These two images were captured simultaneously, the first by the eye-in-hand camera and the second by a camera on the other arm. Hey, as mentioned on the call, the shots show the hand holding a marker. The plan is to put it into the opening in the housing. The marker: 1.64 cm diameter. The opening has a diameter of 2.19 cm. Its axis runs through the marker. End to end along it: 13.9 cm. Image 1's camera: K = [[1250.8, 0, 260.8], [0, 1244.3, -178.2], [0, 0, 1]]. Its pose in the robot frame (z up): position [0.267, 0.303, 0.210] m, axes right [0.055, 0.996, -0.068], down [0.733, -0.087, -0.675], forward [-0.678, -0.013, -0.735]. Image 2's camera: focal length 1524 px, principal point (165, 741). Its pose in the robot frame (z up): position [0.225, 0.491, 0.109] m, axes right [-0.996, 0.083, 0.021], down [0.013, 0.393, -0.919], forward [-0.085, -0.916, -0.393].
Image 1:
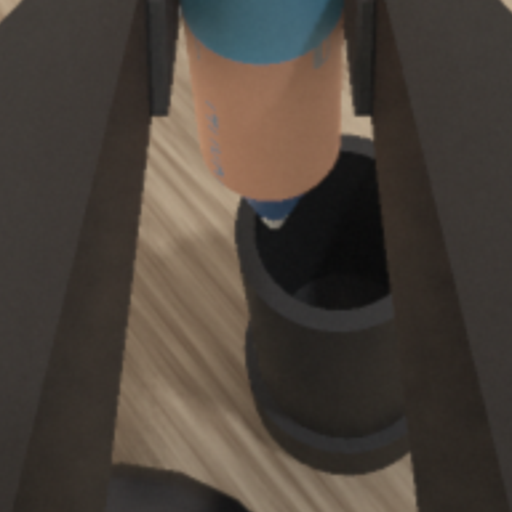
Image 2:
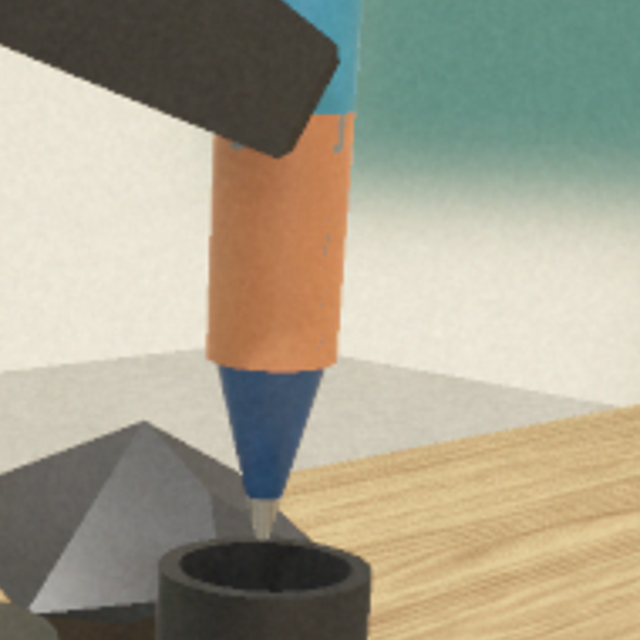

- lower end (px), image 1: (274, 222)
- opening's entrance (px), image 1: (337, 226)
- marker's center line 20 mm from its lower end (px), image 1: (270, 148)
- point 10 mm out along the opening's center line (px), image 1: (336, 192)
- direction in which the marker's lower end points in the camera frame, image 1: [0.03, 0.68, 0.73]
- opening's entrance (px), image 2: (265, 565)
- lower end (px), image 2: (261, 537)
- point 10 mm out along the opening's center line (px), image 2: (268, 487)
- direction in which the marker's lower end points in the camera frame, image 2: [-0.02, 0.90, 0.43]
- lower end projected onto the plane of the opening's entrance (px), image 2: (261, 548)
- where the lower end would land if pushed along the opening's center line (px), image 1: (275, 227)

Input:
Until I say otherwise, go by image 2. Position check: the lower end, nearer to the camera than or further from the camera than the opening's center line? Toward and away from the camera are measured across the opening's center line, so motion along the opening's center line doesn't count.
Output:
further

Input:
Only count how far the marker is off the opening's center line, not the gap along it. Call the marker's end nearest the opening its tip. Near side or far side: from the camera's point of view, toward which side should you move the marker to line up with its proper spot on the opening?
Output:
Near side

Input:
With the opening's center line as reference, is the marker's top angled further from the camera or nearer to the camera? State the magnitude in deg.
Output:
nearer, 2°

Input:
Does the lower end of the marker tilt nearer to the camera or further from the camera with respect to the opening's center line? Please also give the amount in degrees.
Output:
further, 2°
